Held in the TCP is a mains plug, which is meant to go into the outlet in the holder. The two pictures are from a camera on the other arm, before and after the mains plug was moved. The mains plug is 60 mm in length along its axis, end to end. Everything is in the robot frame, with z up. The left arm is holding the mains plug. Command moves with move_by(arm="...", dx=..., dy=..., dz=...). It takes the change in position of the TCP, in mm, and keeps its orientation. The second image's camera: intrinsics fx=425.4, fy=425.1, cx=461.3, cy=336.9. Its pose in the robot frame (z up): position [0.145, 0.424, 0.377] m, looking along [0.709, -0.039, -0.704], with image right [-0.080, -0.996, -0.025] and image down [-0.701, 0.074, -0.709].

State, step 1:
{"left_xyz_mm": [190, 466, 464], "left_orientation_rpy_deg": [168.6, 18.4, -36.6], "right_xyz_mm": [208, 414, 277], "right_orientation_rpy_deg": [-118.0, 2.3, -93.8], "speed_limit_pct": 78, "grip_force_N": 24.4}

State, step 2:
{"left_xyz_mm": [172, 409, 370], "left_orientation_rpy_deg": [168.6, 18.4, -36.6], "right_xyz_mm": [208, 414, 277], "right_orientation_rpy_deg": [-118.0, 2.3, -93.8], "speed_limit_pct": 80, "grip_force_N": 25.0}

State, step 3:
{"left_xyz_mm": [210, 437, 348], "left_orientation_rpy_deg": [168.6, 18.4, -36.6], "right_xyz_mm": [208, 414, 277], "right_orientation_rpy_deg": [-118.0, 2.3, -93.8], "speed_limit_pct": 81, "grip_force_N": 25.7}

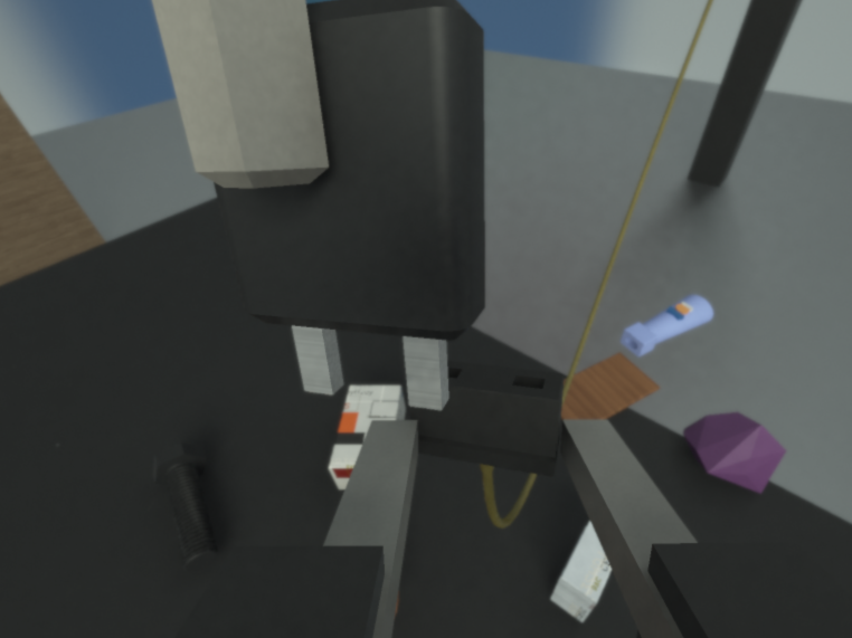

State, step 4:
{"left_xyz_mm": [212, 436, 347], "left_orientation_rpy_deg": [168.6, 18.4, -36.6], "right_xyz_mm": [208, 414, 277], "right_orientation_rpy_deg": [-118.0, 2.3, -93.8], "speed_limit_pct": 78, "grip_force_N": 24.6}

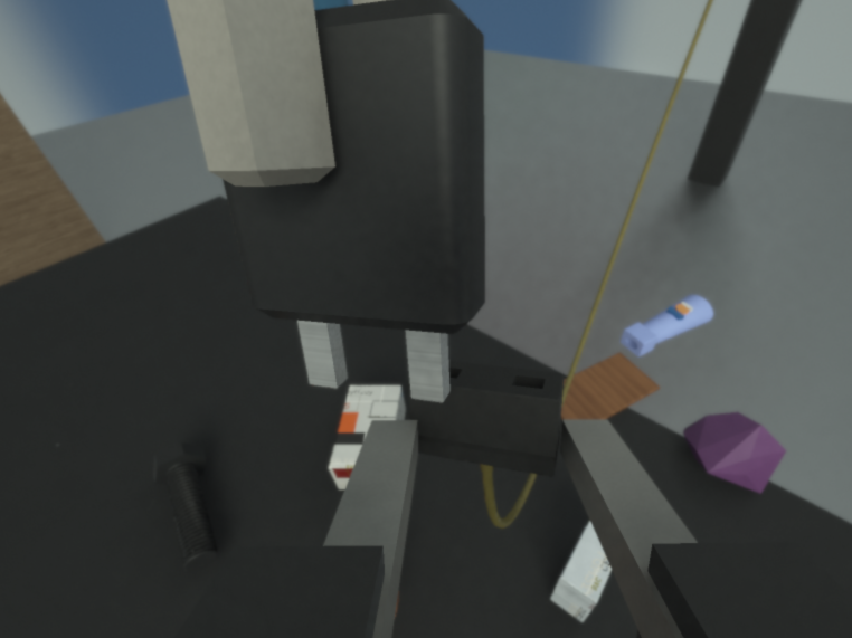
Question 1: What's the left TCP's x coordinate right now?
212
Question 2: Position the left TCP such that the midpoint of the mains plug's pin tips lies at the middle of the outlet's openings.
move_by(arm="left", dx=17, dy=-24, dz=-19)
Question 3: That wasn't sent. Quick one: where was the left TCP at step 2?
[172, 409, 370]
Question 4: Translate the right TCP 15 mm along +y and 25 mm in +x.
move_by(arm="right", dx=25, dy=15, dz=0)
